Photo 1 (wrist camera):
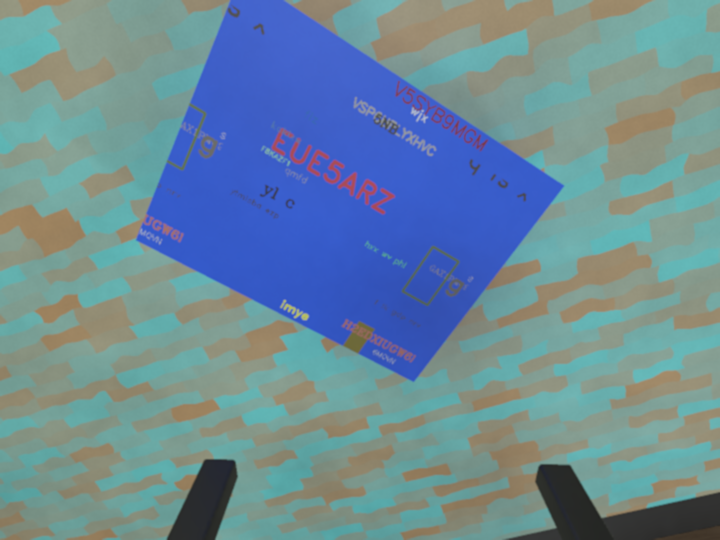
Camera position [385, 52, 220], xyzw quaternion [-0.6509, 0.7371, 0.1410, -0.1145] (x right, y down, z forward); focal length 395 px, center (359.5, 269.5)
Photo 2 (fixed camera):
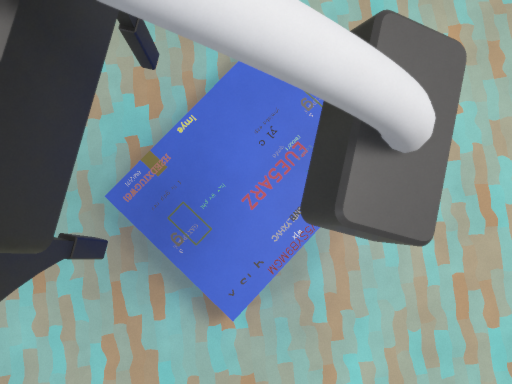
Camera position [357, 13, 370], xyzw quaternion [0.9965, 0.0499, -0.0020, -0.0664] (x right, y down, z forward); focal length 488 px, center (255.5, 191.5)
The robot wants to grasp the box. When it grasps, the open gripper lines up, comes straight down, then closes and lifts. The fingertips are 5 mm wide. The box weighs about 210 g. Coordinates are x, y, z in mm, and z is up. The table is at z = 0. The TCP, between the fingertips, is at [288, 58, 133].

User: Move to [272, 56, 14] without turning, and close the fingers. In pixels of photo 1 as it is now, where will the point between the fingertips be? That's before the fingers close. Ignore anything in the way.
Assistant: [382, 323]

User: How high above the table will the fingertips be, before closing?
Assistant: 14 mm

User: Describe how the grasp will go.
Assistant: It slips out as the fingers close.

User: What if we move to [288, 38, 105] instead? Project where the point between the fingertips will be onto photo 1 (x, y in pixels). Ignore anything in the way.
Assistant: [437, 401]

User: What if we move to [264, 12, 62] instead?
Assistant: [481, 375]
